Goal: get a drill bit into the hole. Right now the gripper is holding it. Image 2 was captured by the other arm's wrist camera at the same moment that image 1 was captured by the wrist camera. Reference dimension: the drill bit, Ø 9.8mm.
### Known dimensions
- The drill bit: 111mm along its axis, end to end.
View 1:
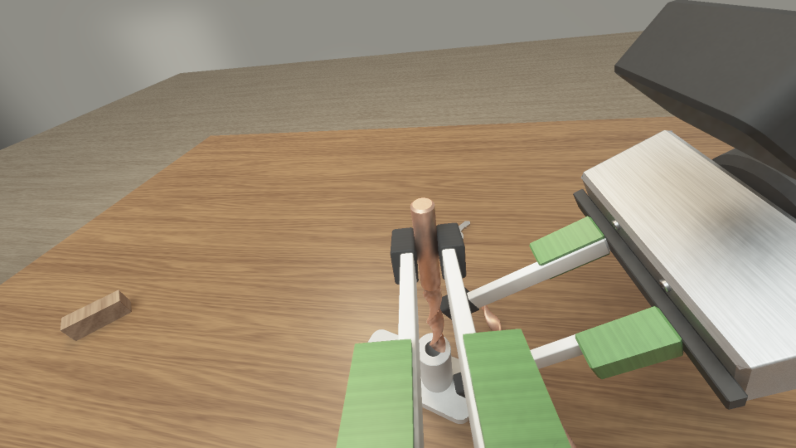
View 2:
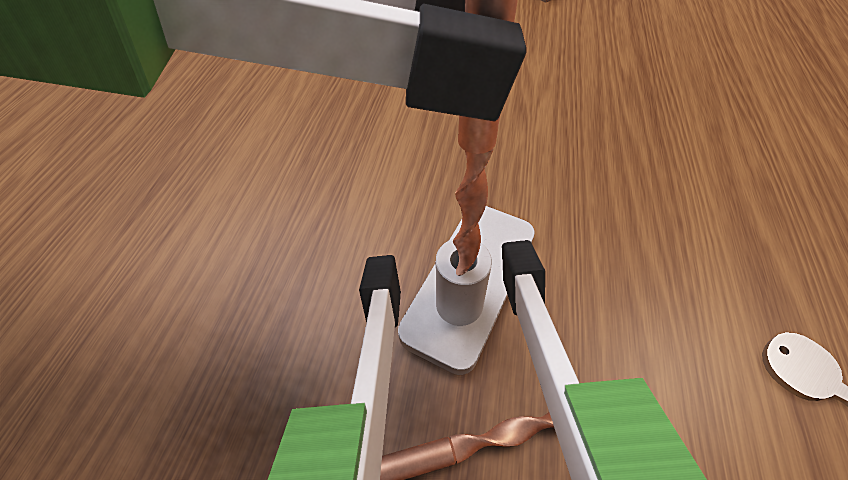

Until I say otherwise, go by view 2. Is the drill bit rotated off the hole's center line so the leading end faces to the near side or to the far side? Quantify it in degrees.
0.0°
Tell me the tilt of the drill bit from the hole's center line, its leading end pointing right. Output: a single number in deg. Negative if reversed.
0.0
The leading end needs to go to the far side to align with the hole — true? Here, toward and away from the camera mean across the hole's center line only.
yes
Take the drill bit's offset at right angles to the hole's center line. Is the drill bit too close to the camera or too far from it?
Too close
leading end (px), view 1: (438, 347)
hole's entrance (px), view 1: (433, 348)
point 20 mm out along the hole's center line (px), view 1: (430, 330)
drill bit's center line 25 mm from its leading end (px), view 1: (435, 325)
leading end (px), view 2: (464, 266)
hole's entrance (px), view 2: (463, 259)
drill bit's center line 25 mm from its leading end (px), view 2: (468, 226)
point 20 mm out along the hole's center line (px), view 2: (466, 228)
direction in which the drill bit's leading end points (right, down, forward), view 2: [0.03, 0.57, 0.82]
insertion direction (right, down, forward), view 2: [0.03, 0.57, 0.82]
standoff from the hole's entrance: 0 mm
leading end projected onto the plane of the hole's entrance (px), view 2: (464, 266)
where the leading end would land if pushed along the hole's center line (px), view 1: (438, 348)
